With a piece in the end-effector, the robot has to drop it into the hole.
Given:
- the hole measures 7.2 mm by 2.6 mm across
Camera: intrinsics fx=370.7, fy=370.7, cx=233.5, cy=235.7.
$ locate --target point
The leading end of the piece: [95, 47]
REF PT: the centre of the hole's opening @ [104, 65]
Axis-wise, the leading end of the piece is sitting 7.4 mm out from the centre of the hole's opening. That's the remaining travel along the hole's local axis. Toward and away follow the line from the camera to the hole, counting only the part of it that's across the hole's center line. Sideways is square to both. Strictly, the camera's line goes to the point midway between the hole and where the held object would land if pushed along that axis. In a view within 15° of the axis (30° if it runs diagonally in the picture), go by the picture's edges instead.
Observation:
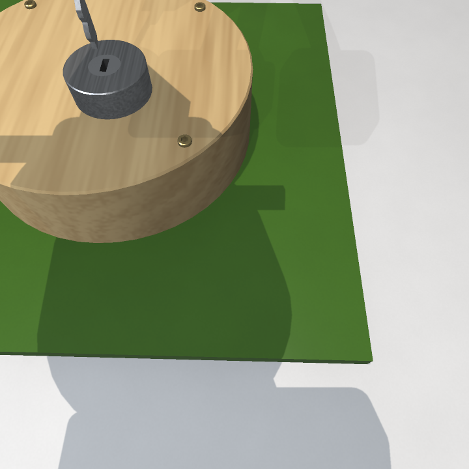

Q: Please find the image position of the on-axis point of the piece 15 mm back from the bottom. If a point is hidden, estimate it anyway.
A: [80, 5]
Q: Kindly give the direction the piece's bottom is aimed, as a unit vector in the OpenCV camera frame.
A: [0.00, 0.47, 0.88]
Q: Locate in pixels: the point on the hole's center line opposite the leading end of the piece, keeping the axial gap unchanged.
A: [98, 47]
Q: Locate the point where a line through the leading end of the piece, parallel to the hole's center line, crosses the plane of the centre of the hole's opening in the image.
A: [101, 65]
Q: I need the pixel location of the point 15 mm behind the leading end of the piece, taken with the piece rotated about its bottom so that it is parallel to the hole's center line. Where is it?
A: [80, 5]
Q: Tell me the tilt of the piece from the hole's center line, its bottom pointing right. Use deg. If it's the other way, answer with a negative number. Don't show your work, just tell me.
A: 0
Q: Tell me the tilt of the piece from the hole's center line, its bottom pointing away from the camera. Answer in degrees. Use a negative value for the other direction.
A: 0
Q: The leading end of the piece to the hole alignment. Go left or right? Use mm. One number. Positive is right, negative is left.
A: +1
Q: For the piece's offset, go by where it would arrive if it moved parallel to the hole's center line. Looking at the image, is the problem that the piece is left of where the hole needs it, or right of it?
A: It's left of it.
